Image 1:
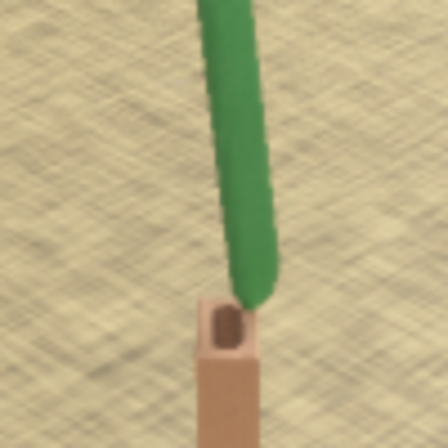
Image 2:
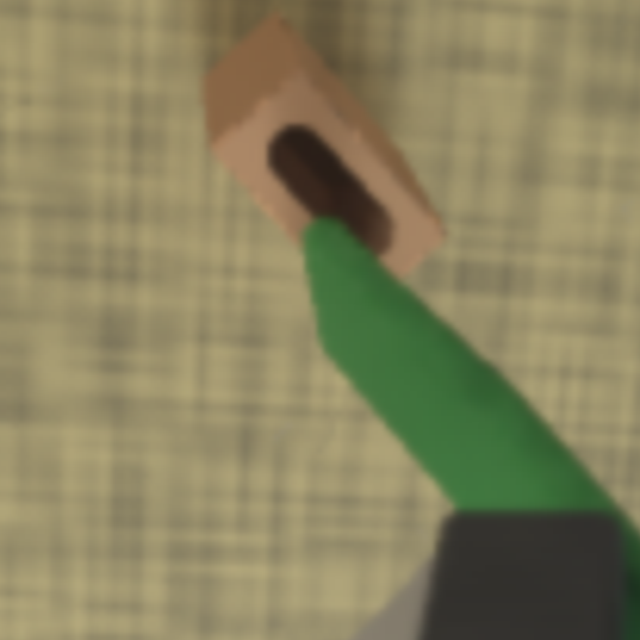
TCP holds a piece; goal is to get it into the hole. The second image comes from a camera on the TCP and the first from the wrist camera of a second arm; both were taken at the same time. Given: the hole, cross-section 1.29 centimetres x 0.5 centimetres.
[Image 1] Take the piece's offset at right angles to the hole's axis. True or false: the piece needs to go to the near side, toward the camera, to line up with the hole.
True
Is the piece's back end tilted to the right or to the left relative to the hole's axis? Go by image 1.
Left
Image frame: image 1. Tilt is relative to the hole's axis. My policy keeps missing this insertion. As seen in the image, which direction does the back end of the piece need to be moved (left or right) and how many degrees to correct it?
Right, 6 degrees
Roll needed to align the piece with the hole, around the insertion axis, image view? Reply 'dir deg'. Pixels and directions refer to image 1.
ccw 32
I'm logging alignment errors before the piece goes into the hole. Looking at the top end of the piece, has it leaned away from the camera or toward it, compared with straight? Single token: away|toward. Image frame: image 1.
away
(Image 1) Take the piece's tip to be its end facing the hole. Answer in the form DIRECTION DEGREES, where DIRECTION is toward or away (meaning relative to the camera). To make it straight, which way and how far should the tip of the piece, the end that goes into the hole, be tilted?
away 6
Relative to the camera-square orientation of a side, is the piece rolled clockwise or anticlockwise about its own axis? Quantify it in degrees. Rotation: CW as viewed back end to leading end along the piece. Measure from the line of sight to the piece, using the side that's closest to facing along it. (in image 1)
35° clockwise
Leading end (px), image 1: (258, 301)
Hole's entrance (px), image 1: (227, 327)
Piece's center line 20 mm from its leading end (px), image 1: (245, 185)
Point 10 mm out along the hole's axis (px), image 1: (226, 273)
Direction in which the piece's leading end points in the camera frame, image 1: [0.11, 0.85, 0.52]
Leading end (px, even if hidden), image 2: (322, 279)
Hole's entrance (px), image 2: (331, 194)
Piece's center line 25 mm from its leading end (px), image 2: (394, 355)
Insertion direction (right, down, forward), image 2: [-0.21, -0.38, 0.90]
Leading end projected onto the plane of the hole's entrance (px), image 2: (321, 274)
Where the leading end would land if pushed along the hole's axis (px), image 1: (258, 312)
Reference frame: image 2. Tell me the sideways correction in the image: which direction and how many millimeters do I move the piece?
Right, 1 mm
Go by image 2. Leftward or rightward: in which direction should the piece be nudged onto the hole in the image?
Rightward
